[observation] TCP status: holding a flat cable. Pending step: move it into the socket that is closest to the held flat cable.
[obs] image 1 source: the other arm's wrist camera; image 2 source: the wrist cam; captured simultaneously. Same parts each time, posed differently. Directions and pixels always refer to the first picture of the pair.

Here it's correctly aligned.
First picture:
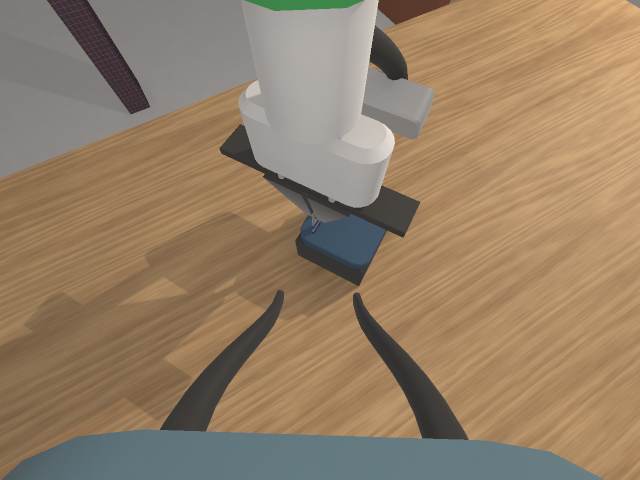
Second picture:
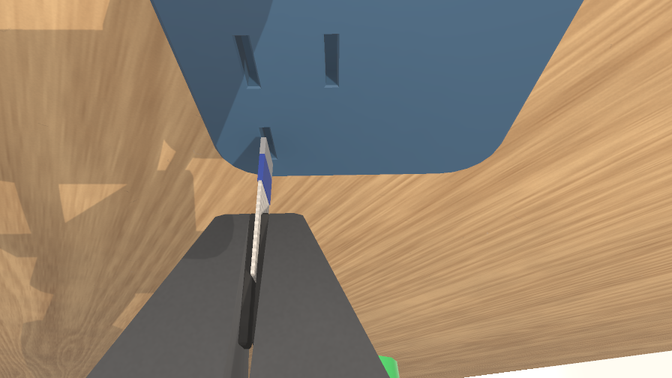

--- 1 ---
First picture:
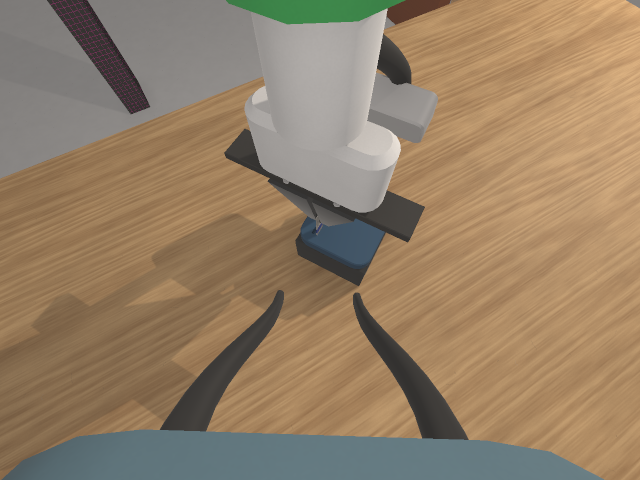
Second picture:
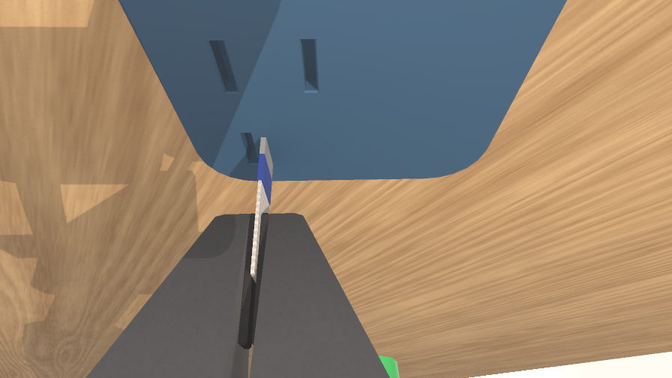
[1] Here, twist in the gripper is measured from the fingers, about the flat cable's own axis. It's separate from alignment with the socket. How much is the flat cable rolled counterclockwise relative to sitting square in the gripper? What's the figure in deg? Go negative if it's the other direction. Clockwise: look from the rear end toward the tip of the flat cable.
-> 0
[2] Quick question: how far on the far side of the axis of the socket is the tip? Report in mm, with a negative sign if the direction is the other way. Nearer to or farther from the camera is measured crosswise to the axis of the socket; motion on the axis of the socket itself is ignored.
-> -2
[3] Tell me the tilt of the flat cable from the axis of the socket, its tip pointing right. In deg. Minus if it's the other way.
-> 0
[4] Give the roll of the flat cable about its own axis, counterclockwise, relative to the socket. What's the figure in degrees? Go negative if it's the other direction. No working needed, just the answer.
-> 0

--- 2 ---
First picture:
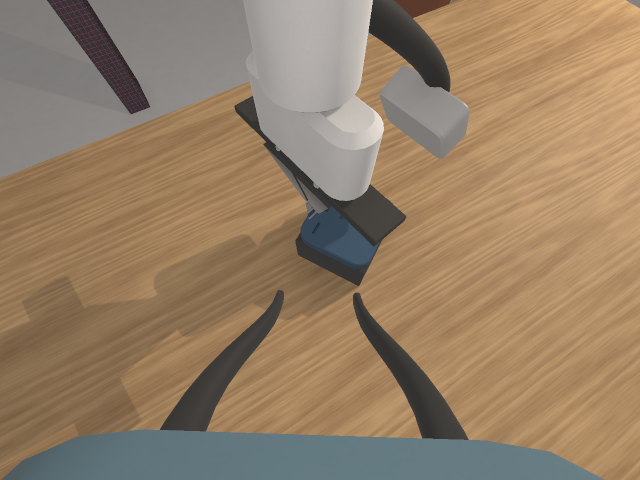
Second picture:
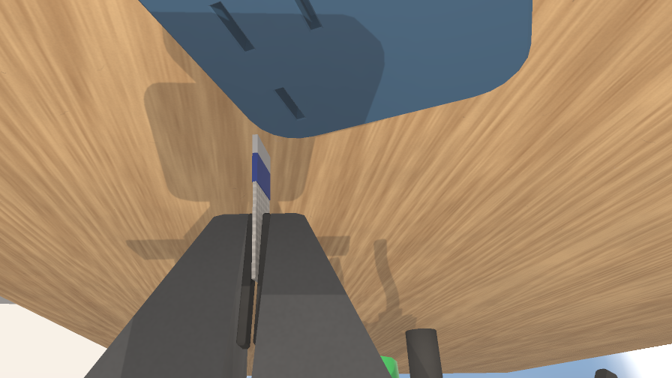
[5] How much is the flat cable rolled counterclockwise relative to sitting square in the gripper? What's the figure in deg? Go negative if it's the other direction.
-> 6
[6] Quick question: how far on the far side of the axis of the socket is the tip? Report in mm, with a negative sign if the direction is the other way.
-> 5
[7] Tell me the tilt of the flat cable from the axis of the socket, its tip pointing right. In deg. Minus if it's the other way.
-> 3
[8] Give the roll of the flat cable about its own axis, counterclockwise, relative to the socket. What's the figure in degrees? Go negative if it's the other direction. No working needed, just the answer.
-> -15

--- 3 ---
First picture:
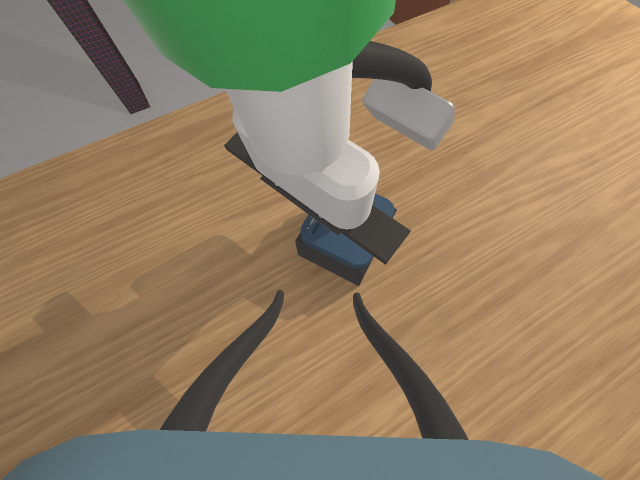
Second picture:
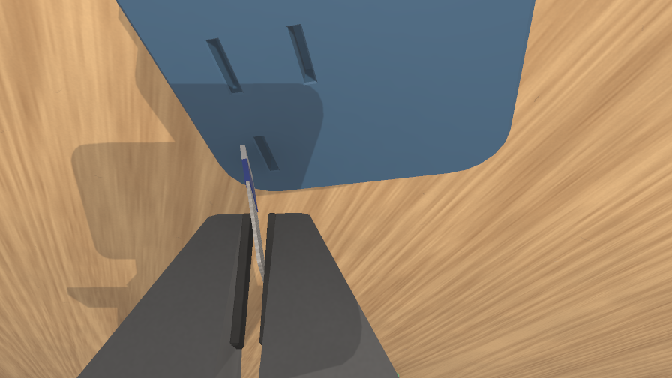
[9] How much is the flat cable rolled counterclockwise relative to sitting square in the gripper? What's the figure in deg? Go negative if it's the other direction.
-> 0
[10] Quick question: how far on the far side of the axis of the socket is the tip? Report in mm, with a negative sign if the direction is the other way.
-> 2
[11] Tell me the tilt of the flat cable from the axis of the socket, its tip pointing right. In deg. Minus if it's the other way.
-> -12
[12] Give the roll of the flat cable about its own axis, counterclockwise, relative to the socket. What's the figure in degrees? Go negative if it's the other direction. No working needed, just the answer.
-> -10

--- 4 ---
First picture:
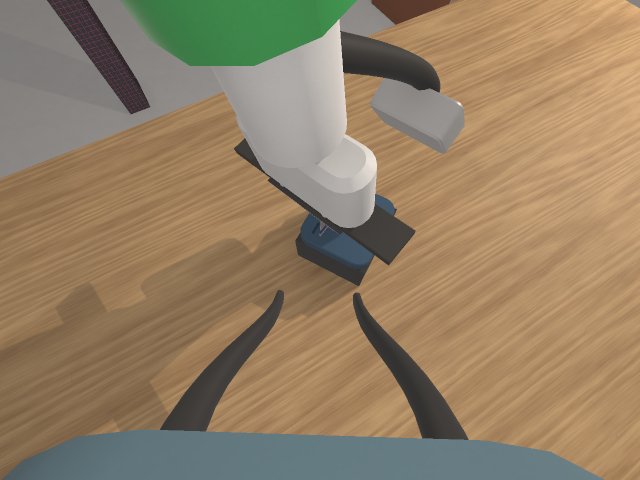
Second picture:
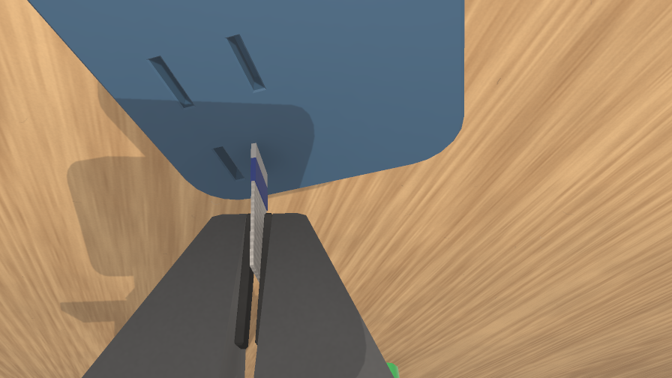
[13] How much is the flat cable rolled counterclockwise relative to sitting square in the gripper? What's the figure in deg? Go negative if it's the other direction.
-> 5
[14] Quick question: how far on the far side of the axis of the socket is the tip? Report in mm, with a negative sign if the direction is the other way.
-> -3
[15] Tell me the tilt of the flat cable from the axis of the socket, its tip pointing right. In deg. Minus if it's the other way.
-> -2
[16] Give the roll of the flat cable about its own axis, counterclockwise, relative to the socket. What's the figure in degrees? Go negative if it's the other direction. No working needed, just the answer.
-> -8

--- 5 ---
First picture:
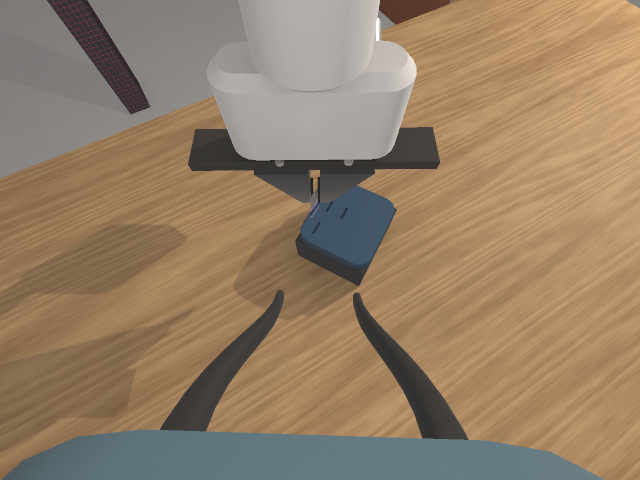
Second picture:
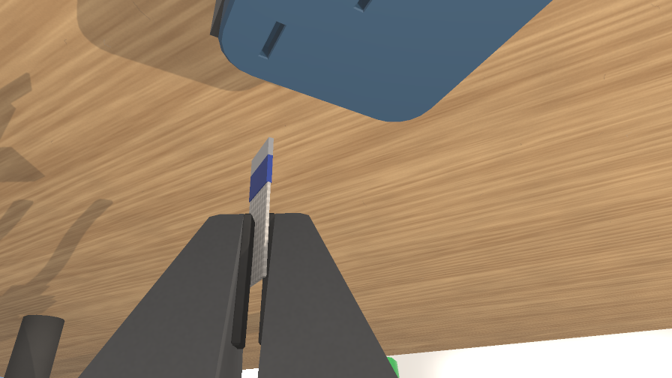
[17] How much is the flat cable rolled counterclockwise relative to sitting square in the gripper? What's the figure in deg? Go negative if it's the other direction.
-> -29
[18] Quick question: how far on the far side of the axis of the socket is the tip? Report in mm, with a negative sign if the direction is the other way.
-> -2
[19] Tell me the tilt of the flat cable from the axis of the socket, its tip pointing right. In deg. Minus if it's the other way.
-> -1
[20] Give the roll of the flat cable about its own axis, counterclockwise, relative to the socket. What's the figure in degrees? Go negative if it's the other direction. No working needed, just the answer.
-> 0
